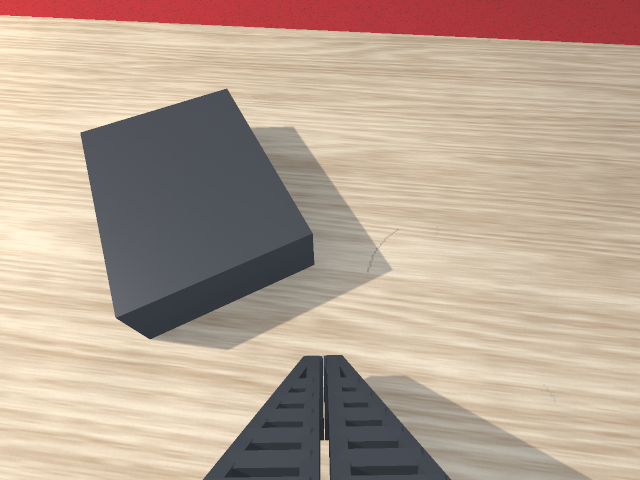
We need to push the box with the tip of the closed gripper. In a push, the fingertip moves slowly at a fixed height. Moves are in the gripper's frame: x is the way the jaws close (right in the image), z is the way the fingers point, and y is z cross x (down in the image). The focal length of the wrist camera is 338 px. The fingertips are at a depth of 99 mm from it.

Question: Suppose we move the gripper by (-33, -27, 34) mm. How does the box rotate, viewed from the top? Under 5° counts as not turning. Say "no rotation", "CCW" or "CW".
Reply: no rotation

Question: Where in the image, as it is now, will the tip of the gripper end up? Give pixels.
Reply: (229, 241)

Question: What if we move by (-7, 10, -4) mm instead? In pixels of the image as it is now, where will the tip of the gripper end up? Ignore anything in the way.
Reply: (301, 402)

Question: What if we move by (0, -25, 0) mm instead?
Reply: (321, 291)
